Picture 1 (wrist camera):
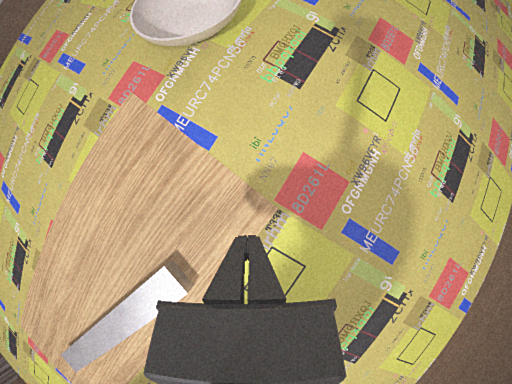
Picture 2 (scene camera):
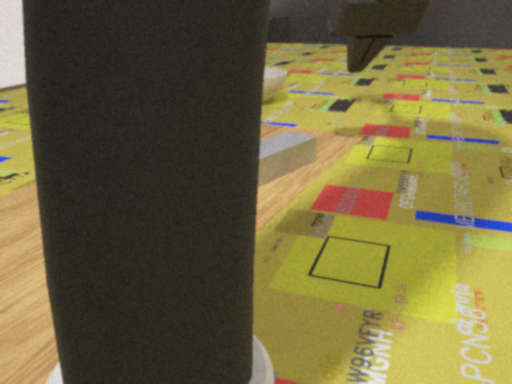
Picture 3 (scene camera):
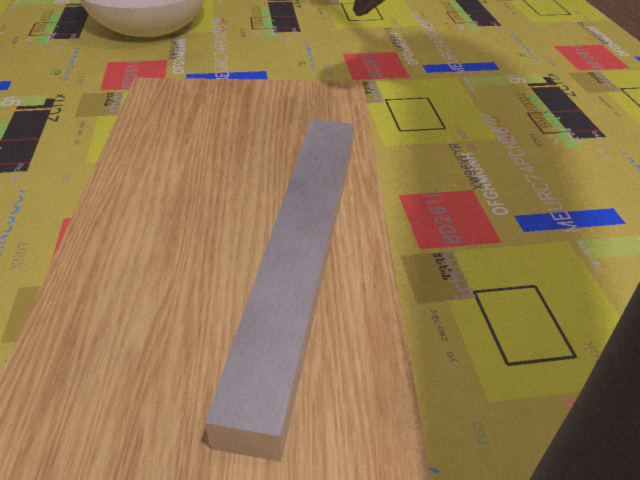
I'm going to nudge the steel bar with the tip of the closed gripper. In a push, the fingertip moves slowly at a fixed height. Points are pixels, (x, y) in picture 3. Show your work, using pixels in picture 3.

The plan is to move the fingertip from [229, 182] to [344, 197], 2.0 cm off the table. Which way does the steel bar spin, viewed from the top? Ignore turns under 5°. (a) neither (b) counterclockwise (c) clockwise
Center of mass: [300, 247]
Looking along the push, its line passes 4.9 cm left of the center of mass.
Pushing on the left turns it clockwise.
Answer: c
